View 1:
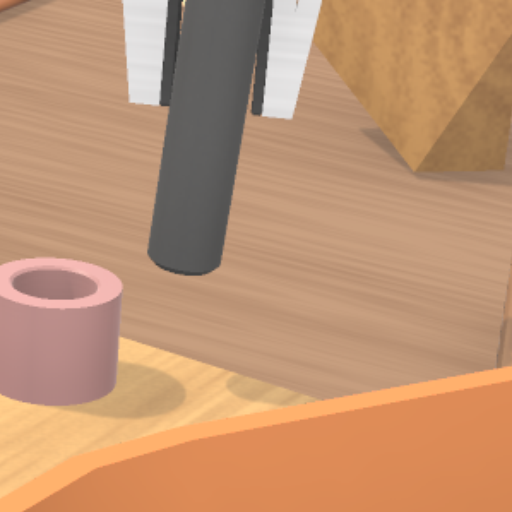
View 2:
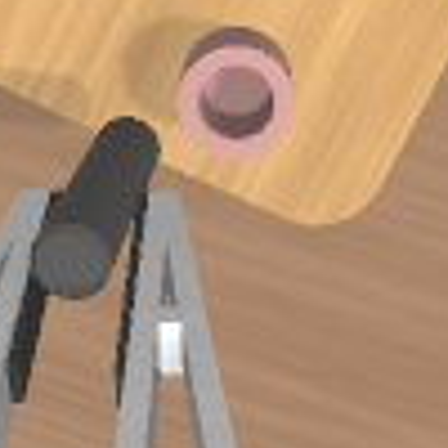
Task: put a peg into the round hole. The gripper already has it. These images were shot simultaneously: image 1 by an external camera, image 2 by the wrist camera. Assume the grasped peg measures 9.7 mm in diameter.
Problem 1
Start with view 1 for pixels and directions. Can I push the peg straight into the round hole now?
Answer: No. Tilt the peg's tail end 4 degrees to the left, pivoting on its leading end. Move the peg 16 mm to the left and 4 mm nearer to the camera. Then push it straight in.
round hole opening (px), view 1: (55, 282)
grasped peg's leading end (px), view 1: (183, 263)
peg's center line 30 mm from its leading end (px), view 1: (219, 39)
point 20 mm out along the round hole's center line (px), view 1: (62, 132)
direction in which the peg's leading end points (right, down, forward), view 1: [-0.16, 0.88, 0.44]
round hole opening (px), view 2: (236, 103)
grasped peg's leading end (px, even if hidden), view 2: (128, 146)
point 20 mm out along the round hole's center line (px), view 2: (236, 146)
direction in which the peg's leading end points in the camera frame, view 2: [0.09, -0.22, 0.97]
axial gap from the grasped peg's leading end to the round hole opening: 2 mm
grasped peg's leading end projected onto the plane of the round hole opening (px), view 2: (129, 141)
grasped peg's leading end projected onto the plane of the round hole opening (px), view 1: (181, 278)
